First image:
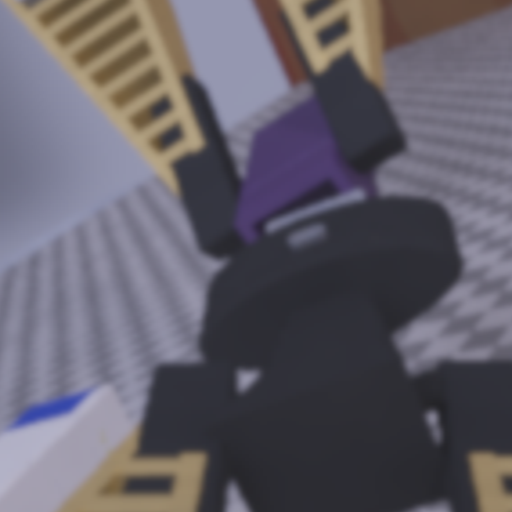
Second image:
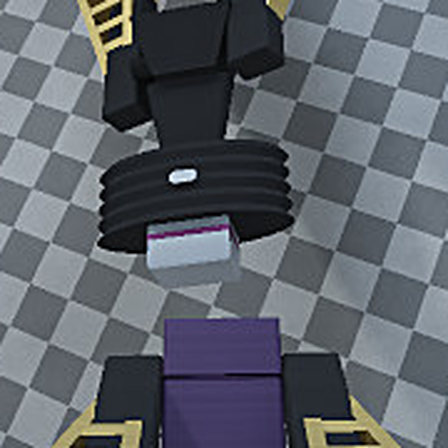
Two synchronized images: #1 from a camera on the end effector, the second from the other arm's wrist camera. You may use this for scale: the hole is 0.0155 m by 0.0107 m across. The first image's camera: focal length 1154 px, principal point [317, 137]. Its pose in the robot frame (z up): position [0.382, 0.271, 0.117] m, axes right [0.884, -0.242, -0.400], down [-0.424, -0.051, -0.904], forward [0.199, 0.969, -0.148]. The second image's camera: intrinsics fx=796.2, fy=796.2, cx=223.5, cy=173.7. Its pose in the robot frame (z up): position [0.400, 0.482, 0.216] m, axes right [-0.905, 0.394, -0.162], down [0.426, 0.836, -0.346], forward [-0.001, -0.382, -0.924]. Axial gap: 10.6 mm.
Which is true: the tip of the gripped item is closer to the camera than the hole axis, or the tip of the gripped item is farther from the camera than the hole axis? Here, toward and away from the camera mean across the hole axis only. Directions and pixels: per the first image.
closer

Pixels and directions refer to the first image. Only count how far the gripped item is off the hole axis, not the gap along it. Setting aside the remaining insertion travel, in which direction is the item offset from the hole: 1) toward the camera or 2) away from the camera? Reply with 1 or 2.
1

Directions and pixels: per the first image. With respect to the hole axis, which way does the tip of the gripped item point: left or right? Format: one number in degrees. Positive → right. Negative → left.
-1.3

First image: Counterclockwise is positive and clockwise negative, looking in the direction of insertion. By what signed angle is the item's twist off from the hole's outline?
-11.7°

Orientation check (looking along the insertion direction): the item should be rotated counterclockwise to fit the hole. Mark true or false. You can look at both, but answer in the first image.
True

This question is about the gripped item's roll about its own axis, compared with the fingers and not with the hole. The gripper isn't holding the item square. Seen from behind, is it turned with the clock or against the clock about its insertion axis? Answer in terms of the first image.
It's turned against the clock.

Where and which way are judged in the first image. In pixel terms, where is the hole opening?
[308, 226]

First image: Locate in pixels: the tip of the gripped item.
[326, 233]

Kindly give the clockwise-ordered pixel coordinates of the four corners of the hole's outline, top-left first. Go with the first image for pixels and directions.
[250, 225], [329, 176], [366, 228], [287, 275]

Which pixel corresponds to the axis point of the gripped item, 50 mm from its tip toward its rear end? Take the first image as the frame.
[333, 423]

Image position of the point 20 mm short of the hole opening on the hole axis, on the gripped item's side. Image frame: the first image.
[304, 286]

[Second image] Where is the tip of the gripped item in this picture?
[195, 275]

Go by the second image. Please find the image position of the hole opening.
[222, 333]

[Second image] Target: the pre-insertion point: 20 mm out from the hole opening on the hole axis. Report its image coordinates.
[220, 232]

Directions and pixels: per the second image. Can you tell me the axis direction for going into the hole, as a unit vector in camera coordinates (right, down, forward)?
[0.01, 0.86, -0.52]

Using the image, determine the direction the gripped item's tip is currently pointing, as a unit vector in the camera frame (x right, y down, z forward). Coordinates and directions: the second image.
[0.04, 0.86, -0.52]

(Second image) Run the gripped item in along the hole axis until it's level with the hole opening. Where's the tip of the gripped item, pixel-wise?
[195, 330]

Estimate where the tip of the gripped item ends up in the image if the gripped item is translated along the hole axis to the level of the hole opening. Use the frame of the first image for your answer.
[327, 205]
